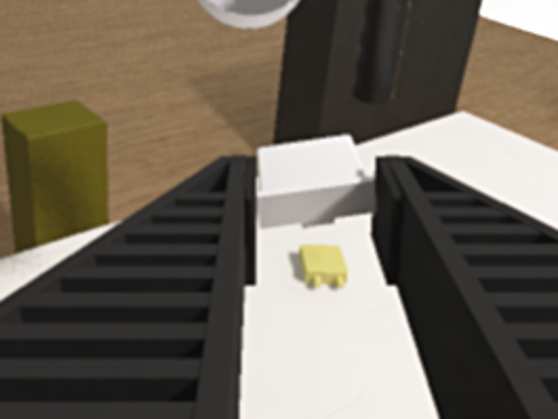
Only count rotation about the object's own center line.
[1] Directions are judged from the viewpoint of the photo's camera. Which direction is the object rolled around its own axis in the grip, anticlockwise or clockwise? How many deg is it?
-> 8° anticlockwise

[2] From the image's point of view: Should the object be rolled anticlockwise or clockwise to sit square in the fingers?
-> Clockwise

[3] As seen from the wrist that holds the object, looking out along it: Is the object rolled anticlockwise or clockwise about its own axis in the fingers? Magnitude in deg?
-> 8° anticlockwise
